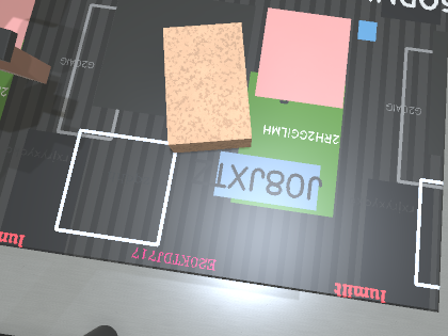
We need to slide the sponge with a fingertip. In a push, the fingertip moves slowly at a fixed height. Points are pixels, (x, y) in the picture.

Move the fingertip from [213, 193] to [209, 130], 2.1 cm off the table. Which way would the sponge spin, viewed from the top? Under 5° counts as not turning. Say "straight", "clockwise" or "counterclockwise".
straight
